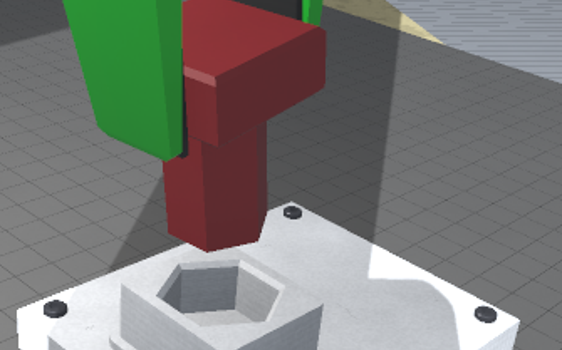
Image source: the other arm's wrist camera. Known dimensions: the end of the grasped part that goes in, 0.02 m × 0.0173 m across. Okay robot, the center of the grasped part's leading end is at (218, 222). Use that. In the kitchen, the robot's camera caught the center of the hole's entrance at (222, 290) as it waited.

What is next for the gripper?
Swing the grasped part's upper end 5° right and 5° away from the camera, pivoting on its leading end. Turn it 5° clockwise, as seen from its upper end. Move the grasped part 1.6 mm right and 9.6 mm towards the camera. Then slide it straight in.
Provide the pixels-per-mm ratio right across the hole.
5.3
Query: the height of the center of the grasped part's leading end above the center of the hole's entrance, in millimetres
9.2 mm
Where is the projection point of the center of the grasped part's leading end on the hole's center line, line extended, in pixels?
(225, 248)
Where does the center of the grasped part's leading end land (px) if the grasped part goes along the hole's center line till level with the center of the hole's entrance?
(215, 263)
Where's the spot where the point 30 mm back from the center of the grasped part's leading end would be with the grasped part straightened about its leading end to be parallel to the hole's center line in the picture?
(229, 73)
